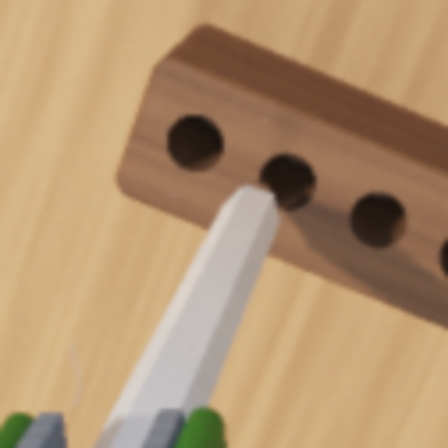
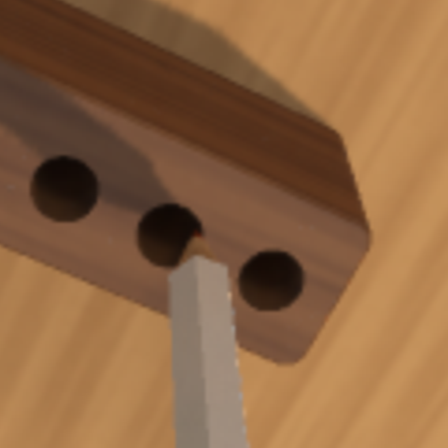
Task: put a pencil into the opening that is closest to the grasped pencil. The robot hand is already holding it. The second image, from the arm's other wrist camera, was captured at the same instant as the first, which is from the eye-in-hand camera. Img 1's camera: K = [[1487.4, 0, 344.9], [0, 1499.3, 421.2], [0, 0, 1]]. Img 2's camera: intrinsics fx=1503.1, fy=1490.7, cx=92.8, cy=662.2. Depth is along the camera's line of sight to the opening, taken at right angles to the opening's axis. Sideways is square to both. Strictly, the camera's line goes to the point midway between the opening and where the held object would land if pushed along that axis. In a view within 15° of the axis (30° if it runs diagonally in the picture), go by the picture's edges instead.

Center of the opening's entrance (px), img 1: (287, 182)
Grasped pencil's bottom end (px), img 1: (264, 185)
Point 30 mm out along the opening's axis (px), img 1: (265, 235)
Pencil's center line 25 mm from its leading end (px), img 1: (244, 228)
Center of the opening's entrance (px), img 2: (169, 236)
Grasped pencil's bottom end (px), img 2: (196, 234)
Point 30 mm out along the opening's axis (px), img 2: (173, 338)
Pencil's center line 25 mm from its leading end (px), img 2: (202, 316)
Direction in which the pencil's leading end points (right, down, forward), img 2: [0.02, -0.63, 0.78]
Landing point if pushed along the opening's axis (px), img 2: (196, 233)
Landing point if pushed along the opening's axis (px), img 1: (265, 185)
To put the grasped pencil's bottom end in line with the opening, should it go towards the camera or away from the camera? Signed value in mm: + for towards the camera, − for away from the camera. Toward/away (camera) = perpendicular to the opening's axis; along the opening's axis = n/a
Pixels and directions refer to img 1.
+1.9
